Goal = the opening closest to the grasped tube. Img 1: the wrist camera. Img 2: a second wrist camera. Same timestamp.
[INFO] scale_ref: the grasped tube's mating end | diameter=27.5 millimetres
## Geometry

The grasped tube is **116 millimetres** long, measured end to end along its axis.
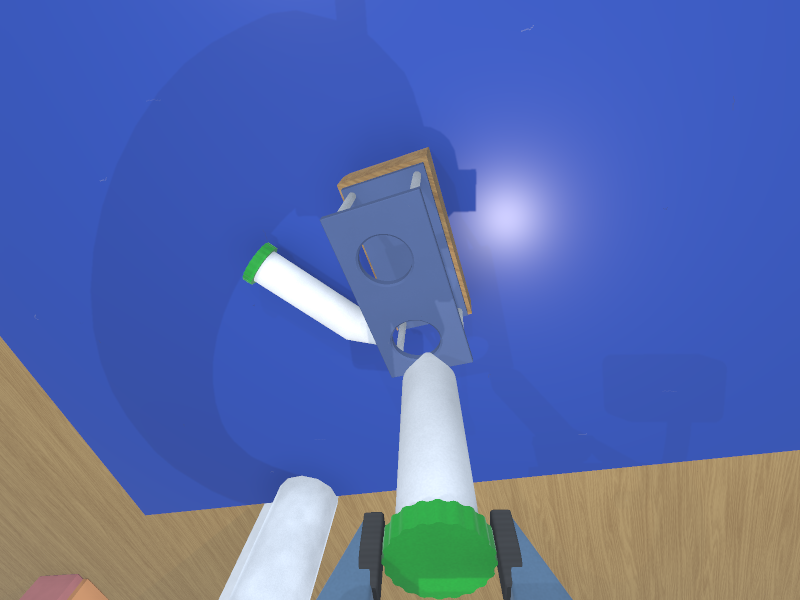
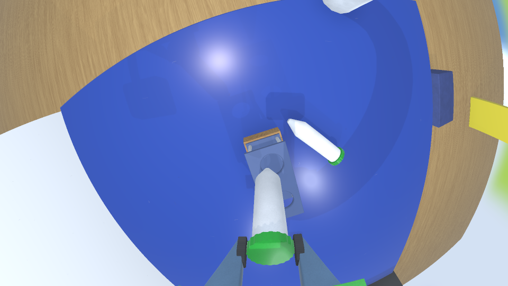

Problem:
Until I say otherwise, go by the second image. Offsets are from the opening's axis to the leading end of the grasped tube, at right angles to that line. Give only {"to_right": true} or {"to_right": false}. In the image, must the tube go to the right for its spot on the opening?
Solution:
{"to_right": true}
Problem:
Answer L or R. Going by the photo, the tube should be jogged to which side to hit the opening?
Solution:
R
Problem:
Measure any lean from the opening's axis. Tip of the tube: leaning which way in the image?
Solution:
Right
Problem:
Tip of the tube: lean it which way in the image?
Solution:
Left
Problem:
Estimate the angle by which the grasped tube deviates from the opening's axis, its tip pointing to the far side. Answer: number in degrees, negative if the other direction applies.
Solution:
-8
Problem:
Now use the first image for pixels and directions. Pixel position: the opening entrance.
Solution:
(416, 341)
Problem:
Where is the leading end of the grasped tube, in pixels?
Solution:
(427, 357)
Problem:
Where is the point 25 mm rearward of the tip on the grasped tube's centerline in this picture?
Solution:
(429, 382)
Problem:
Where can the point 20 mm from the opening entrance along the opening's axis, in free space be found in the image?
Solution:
(414, 363)
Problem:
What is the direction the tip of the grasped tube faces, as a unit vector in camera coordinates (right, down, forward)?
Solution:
[0.04, -0.39, 0.92]
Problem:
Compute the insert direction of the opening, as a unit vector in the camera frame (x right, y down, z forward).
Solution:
[0.08, -0.53, 0.84]
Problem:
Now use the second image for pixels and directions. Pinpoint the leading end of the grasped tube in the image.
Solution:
(267, 170)
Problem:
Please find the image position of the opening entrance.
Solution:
(272, 165)
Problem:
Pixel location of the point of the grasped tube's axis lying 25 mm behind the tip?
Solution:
(267, 182)
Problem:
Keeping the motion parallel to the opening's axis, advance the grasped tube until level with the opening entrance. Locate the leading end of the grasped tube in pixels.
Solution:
(266, 165)
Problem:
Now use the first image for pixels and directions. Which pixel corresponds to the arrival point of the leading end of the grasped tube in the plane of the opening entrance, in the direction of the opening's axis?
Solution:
(428, 340)
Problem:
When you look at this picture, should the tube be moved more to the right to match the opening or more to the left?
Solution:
left
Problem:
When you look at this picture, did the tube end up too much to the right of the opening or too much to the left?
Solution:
right
